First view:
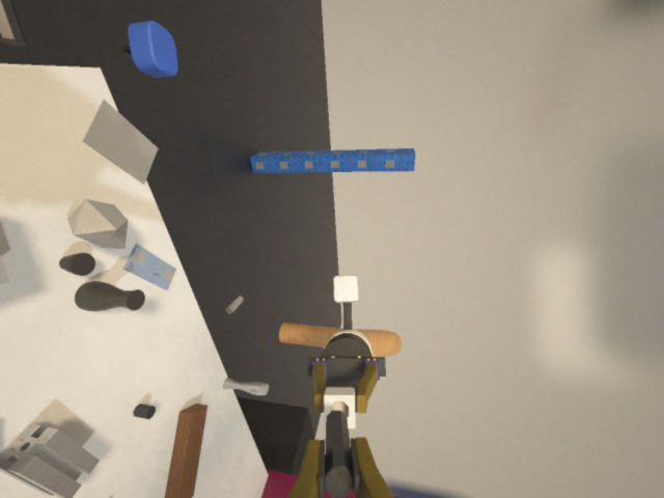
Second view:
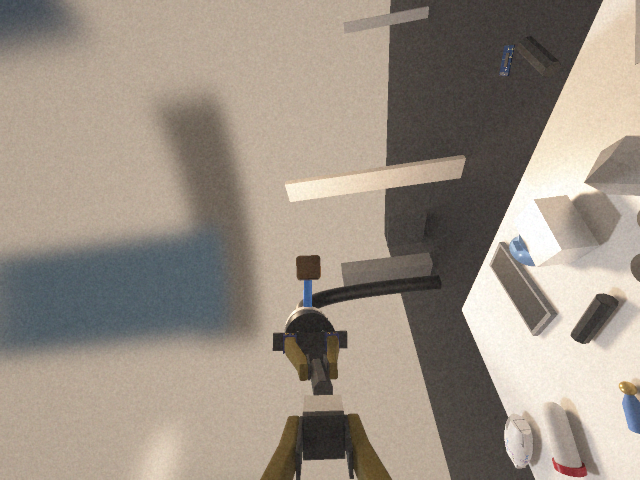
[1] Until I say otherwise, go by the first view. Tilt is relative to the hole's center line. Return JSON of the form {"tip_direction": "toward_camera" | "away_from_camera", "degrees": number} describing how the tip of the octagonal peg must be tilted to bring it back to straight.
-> {"tip_direction": "away_from_camera", "degrees": 3}
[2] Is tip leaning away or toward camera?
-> toward
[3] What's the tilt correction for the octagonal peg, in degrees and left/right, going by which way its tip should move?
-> 6° right
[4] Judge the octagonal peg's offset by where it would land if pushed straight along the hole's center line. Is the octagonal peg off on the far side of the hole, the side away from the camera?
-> No
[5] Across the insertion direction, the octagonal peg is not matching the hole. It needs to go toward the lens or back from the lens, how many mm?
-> Back from the lens, 2.8 mm.
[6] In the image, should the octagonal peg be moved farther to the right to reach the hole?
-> Yes
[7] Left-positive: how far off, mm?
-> 1.0 mm
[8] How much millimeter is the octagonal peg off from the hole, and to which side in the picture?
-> 1.0 mm to the left
